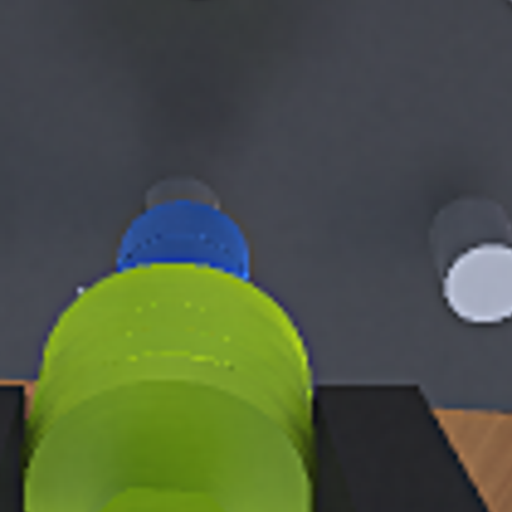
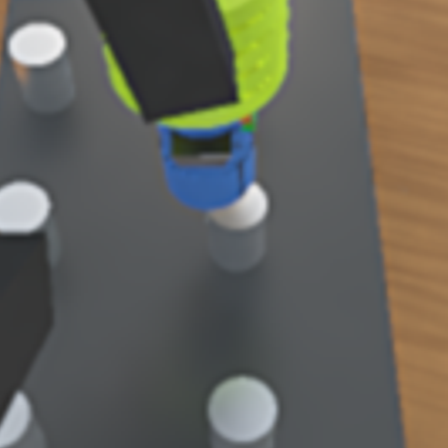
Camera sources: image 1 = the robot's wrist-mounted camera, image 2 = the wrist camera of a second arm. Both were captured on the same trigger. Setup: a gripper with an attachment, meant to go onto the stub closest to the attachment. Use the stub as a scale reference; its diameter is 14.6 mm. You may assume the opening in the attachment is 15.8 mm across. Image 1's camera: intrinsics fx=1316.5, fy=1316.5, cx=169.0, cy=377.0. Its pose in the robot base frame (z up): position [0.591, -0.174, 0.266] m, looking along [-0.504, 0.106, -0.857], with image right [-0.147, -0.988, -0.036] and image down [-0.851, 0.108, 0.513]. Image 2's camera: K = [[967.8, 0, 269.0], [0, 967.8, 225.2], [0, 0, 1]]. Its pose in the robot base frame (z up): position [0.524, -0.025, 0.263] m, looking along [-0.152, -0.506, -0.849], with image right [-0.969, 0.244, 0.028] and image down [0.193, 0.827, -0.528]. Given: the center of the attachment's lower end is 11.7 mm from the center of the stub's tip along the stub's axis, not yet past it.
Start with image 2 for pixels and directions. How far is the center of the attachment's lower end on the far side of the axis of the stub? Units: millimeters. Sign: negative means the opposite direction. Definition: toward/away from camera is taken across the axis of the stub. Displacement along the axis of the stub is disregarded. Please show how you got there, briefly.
Image 2: leading end at (210, 173), stub at (236, 203)
Image 1: leading end at (183, 261), stub at (177, 263)
Let g be the gap along the axis, d the offset away from image 2's camera, and s the offset to the right in image 2
s ≈ -6.2 mm
In image 2 it looks 7.2 mm out along the axis: 0.55 g + 0.84 d + 0.02 s = 7.2
In image 1 it looks 1.0 mm across the axis (right is positive): 1.0 d + 0.01 s = 1.0
Solving: g = 11.7 mm, d = 1.1 mm
Answer: 1.1
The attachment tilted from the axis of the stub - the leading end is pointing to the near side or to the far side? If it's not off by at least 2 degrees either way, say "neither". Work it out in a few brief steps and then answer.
If it were straight, the attachment would be seen about 35° from end-on
It's seen about 35° from end-on
Its back end leans 35 - 35 = 0°
Answer: neither
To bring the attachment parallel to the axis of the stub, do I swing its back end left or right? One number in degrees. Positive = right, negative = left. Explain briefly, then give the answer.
Leading end at (210, 173)
20 mm back along its center line: (204, 121)
If it were straight, that would be at (208, 121)
The difference has a component of 3.3 px left
At about 4.55 px/mm, that's 3.3 / 4.55 = 0.7 mm
Its back end leans asin(0.7 / 20) = 2° that way, so its leading end points right
Answer: 2
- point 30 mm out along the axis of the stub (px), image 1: (171, 350)
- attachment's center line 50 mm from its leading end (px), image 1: (172, 419)
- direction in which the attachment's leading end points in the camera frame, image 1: [0.04, -0.48, 0.88]
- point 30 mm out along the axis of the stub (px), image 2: (236, 129)
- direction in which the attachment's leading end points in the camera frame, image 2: [0.01, 0.52, 0.85]
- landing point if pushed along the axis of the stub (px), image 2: (211, 200)
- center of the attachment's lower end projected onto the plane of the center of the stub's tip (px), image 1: (185, 230)
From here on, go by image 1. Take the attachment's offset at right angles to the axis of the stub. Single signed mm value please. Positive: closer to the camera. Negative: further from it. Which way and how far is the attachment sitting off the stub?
6.2
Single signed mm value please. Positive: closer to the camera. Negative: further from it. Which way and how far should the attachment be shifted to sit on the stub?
-6.2
